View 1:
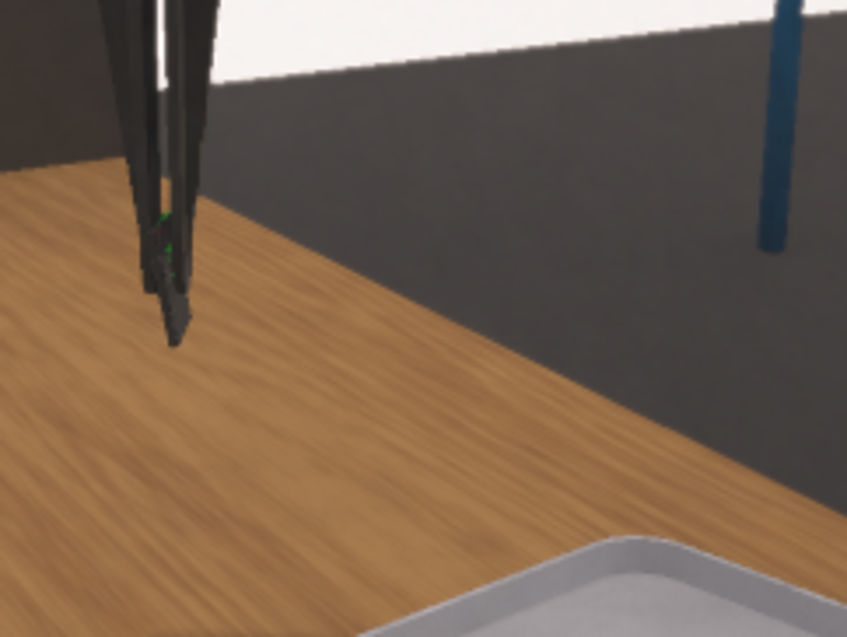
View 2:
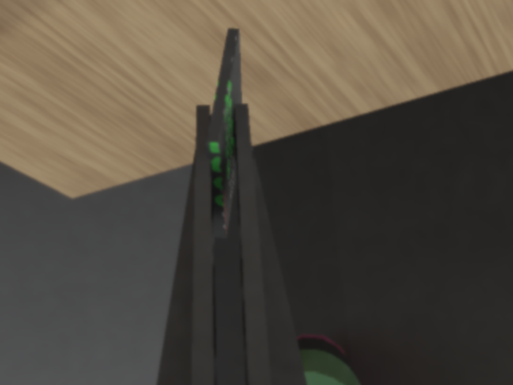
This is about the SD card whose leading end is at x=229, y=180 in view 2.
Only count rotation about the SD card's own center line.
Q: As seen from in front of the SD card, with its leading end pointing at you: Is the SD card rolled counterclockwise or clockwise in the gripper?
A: counterclockwise

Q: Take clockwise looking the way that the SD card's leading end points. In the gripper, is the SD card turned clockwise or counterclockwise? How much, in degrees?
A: clockwise, 10°

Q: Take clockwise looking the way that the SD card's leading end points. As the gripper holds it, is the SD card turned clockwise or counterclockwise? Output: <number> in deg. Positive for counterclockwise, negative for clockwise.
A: -10
